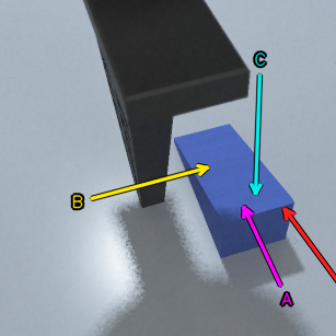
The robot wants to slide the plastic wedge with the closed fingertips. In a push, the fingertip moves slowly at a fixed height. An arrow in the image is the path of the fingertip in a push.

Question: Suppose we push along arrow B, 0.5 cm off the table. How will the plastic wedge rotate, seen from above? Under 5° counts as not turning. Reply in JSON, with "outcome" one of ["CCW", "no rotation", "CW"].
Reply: {"outcome": "CW"}
